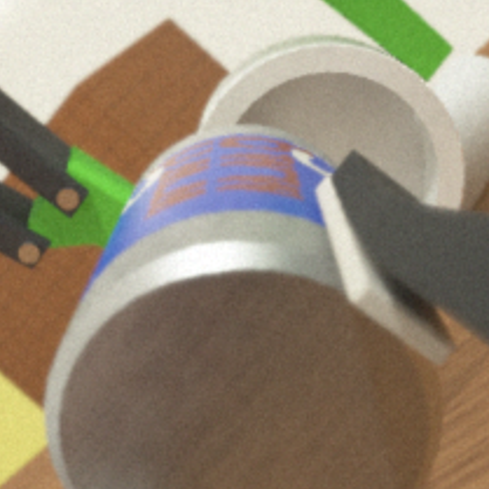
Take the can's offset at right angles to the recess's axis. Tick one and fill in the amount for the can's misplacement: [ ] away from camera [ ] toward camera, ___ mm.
Away from camera, 1.9 mm
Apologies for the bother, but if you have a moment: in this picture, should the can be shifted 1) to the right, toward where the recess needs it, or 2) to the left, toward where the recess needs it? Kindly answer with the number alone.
1
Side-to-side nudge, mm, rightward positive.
18.5 mm
